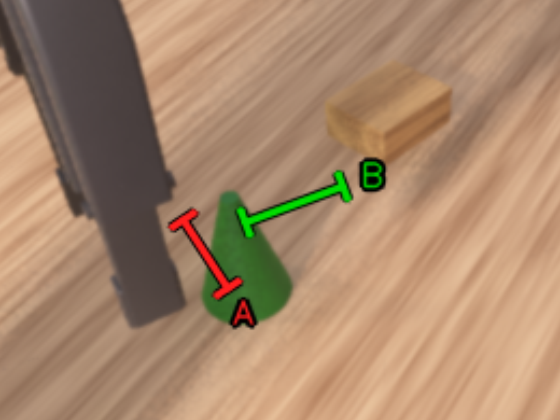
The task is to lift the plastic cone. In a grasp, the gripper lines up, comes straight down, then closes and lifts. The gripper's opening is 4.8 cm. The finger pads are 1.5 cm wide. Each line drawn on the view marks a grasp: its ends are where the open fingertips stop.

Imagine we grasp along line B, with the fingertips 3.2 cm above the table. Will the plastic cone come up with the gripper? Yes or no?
No
